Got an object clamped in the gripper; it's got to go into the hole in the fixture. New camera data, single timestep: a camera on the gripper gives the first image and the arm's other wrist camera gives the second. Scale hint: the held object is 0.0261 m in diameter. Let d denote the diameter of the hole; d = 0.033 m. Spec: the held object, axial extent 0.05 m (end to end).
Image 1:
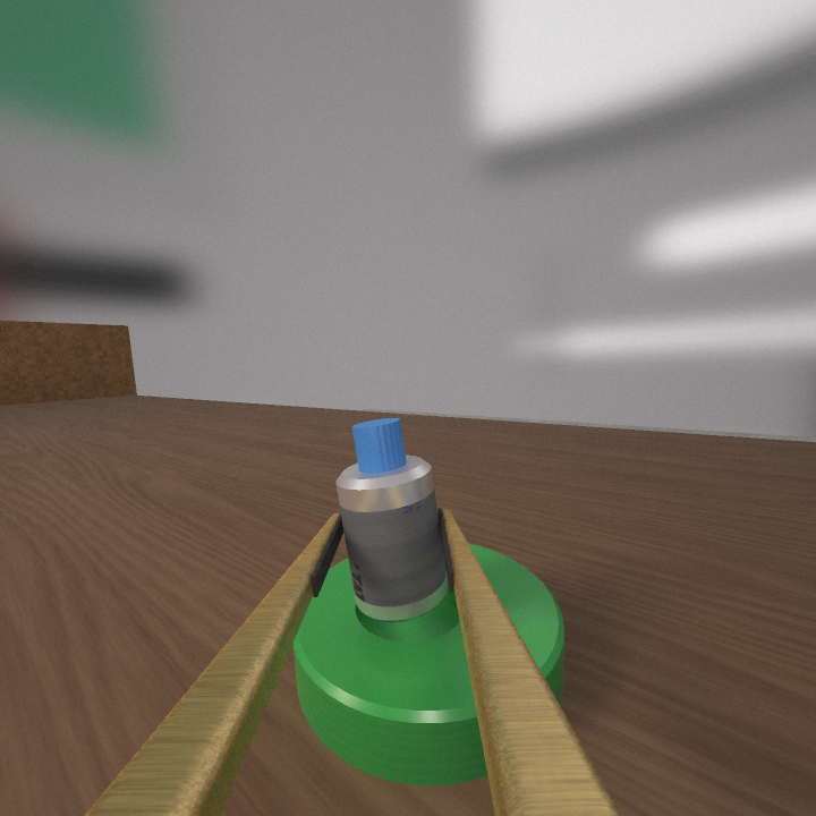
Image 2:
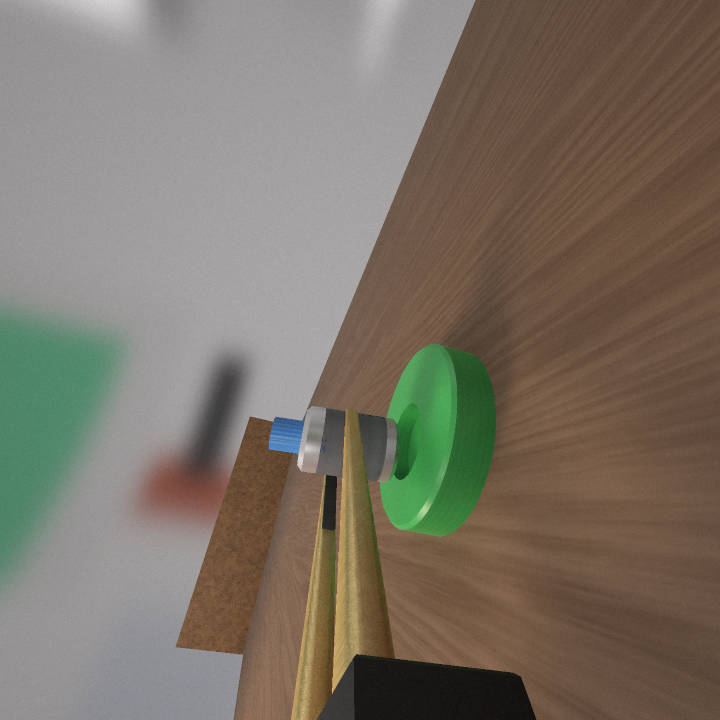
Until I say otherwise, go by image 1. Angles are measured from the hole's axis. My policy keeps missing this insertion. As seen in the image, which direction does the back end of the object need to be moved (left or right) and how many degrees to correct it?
Right, 6 degrees
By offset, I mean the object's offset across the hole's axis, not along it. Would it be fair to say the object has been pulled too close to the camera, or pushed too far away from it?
pulled
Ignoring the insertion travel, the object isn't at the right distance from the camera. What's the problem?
It's too close to the camera.
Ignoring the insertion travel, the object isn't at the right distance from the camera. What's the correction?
Move it farther from the camera.
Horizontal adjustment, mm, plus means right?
2.2 mm
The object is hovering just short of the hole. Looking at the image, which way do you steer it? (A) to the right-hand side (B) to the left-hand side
A
